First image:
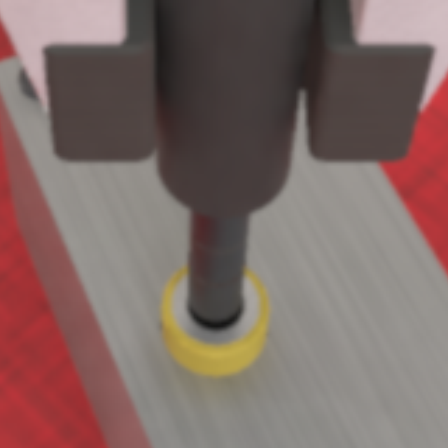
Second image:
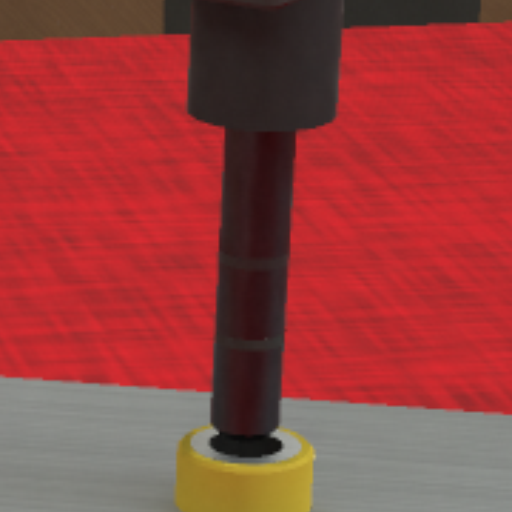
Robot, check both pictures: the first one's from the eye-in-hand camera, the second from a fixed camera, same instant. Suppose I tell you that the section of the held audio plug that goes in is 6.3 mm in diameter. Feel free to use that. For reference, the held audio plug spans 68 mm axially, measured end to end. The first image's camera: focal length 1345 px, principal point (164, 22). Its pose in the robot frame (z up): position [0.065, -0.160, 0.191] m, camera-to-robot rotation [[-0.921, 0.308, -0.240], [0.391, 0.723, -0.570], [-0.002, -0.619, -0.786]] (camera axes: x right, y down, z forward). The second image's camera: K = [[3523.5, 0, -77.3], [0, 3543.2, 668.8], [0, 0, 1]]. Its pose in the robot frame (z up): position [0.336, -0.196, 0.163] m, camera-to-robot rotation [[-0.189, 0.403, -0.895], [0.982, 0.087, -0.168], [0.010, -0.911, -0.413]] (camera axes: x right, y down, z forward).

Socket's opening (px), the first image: (215, 304)
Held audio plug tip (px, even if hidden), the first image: (214, 298)
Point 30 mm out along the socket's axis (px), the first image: (224, 165)
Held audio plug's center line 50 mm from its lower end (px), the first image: (231, 33)
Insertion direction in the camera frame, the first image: [0.00, 0.62, 0.79]
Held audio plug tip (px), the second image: (244, 433)
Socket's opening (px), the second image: (245, 444)
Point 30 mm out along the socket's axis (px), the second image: (262, 124)
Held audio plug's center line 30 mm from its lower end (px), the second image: (261, 111)
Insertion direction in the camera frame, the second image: [-0.01, 0.91, 0.41]
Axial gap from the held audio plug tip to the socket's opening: 1.2 mm
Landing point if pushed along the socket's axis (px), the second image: (243, 444)
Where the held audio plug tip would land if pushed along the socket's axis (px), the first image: (214, 303)

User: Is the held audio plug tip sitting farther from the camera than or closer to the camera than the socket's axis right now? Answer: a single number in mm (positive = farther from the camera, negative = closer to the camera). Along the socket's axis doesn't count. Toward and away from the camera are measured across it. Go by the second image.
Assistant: -0.1

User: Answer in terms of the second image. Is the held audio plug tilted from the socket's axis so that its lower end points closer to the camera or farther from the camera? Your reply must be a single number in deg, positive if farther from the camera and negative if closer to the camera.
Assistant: 0

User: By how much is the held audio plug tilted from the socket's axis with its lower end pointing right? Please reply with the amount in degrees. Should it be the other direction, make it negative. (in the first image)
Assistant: 0
